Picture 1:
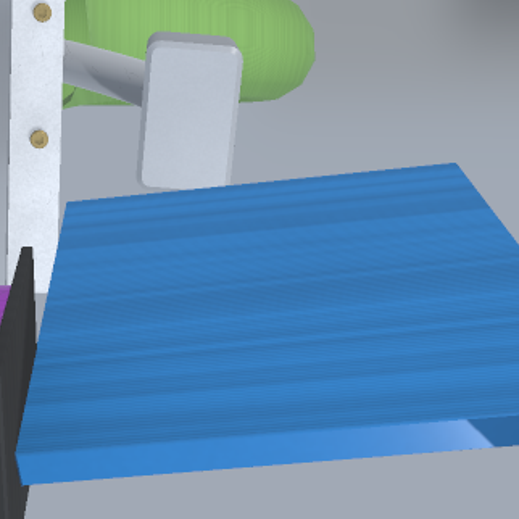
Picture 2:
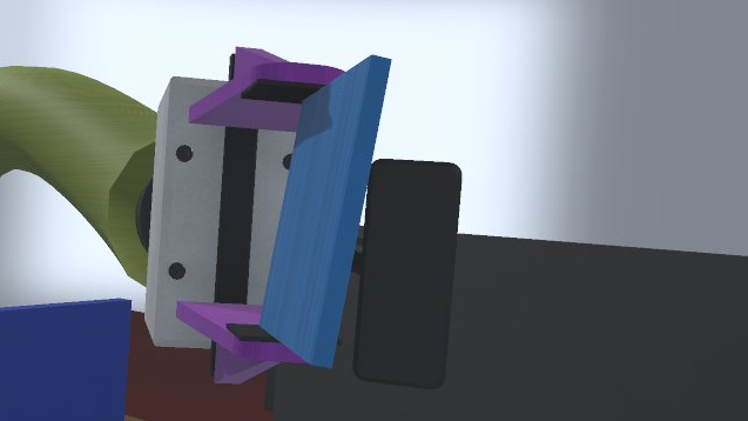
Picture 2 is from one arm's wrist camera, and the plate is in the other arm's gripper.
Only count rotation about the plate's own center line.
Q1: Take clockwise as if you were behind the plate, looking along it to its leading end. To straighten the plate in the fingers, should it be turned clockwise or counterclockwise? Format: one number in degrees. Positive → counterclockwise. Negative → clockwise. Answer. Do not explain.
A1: -7

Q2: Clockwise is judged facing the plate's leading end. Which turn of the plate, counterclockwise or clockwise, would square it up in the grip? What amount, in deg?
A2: Counterclockwise, 7°

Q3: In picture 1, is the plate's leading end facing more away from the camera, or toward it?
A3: Away
